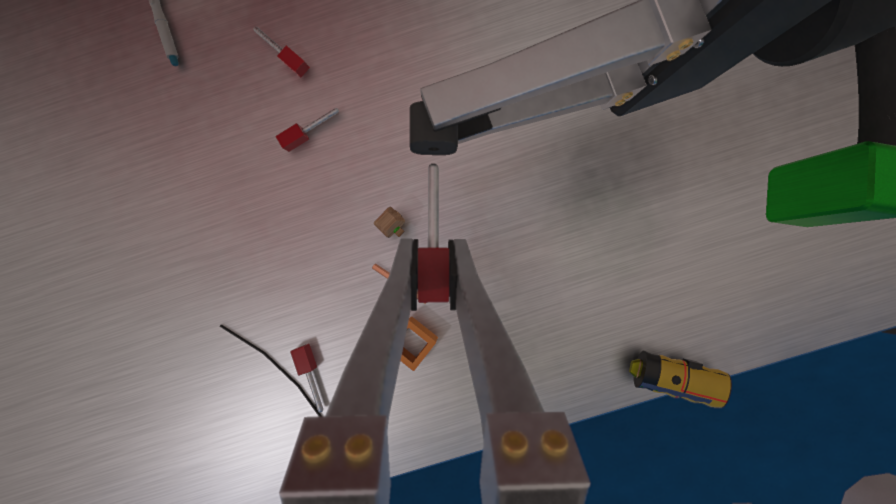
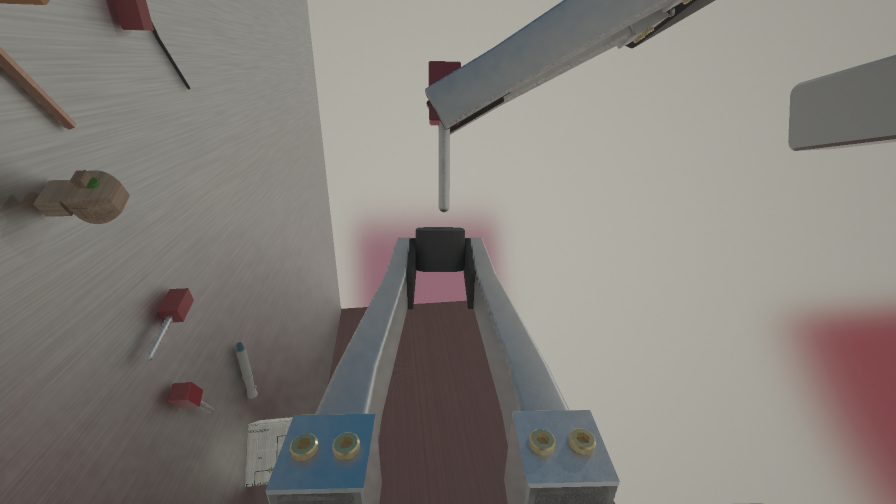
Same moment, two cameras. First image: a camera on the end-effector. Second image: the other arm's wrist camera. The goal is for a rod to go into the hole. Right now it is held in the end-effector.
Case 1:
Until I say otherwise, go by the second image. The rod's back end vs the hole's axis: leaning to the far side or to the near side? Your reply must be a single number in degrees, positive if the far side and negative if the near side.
0
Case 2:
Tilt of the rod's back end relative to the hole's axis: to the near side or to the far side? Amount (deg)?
0°
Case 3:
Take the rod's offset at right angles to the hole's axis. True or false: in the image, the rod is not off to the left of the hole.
True
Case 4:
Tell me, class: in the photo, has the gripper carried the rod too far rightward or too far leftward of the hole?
It has carried it too far rightward.
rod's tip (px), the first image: [433, 163]
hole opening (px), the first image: [433, 149]
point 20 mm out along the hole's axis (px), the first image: [433, 194]
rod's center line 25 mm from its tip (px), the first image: [433, 221]
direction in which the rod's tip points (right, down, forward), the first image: [0.00, -1.00, 0.06]
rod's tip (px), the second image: [444, 212]
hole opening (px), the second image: [438, 228]
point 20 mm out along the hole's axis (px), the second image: [438, 180]
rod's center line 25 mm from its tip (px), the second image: [444, 151]
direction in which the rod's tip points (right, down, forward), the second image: [-0.01, 0.99, 0.12]
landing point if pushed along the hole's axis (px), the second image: [444, 228]
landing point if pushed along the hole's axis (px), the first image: [433, 147]
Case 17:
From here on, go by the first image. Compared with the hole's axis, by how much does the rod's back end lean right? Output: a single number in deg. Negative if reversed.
0
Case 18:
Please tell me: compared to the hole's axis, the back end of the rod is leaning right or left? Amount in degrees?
0°
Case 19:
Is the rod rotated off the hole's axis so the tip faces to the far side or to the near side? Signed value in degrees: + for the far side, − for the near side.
0
